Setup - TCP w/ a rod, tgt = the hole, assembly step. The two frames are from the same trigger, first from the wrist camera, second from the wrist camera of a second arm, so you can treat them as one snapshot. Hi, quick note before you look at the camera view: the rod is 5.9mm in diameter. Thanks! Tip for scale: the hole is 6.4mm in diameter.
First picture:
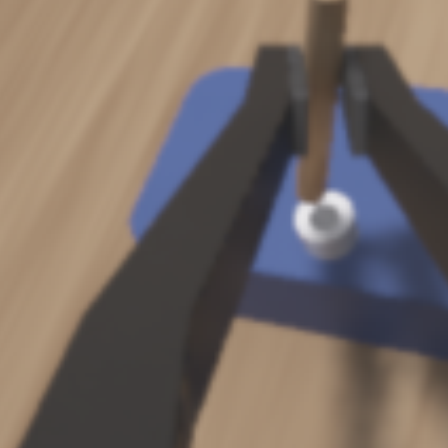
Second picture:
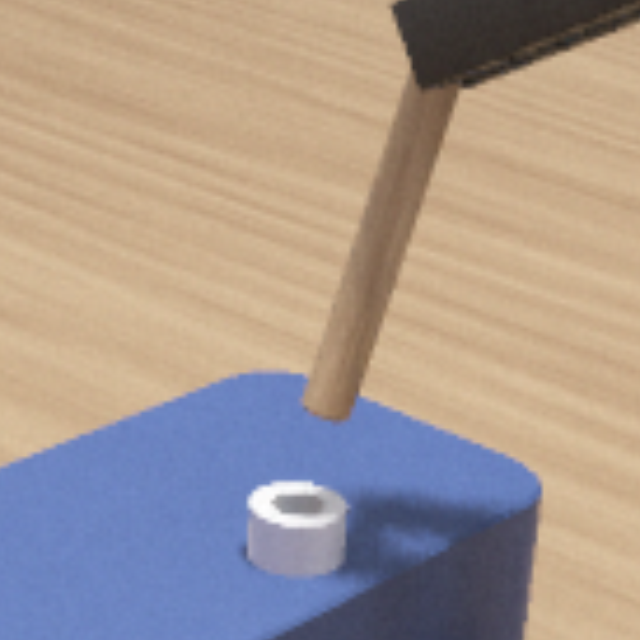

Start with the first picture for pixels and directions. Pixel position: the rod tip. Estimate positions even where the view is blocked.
(310, 193)
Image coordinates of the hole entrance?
(324, 216)
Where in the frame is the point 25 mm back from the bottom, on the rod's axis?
(316, 131)
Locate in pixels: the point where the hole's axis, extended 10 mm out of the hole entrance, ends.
(313, 188)
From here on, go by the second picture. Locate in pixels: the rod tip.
(324, 414)
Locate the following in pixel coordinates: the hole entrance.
(298, 504)
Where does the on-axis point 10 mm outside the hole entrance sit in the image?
(303, 426)
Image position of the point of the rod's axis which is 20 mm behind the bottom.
(378, 249)
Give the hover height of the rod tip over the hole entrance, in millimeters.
12.1
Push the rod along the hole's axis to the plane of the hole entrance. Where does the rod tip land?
(317, 509)
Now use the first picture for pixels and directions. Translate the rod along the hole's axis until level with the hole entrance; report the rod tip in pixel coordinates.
(323, 227)
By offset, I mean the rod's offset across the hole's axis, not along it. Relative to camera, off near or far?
Near
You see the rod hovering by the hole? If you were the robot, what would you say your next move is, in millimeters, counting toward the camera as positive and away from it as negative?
-2.4 mm
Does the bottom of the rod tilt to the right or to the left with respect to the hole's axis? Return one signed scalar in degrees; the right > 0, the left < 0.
-10
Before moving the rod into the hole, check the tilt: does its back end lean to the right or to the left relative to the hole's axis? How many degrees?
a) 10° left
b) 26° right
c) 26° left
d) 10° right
d
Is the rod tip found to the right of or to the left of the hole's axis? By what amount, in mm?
0.8 mm left
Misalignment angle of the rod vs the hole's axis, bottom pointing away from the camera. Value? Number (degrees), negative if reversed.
13
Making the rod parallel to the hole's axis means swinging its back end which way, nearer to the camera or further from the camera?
Further
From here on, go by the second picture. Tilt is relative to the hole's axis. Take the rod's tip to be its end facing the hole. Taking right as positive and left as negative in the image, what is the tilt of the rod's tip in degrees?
-14°
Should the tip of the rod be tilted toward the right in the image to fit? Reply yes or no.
yes
